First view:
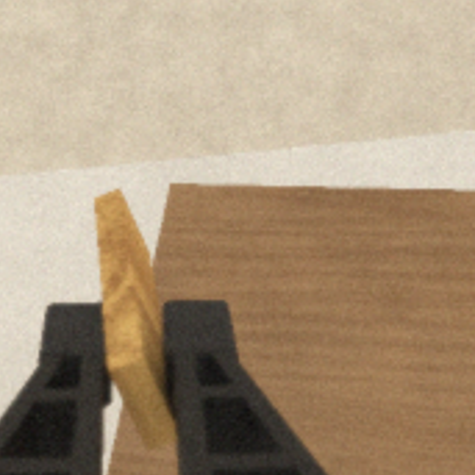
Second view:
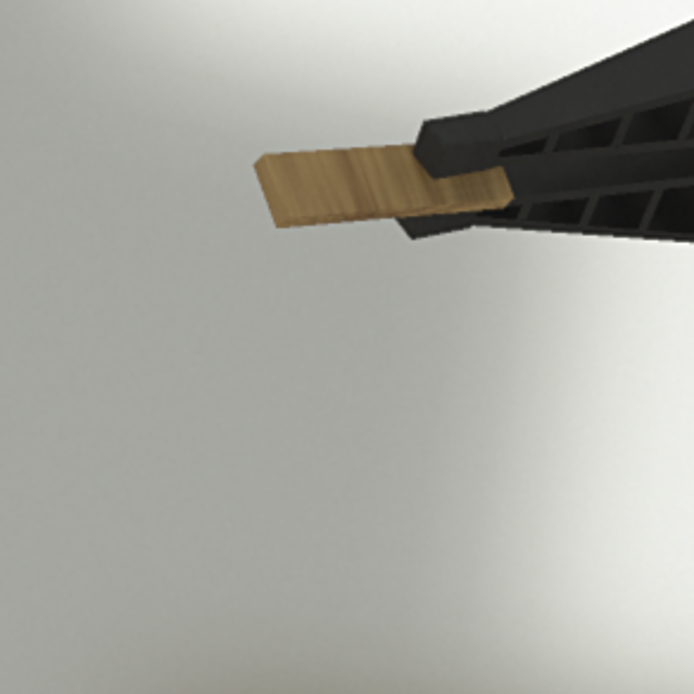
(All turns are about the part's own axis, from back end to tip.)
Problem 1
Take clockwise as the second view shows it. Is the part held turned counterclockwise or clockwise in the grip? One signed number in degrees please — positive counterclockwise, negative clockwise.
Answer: -21.3
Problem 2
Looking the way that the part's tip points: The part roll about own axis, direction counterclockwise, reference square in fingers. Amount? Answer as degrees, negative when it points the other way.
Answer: 21.3
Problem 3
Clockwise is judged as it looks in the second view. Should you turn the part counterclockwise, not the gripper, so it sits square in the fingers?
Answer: Yes
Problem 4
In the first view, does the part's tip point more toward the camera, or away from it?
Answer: Away
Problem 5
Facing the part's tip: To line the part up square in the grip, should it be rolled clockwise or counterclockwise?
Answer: Counterclockwise
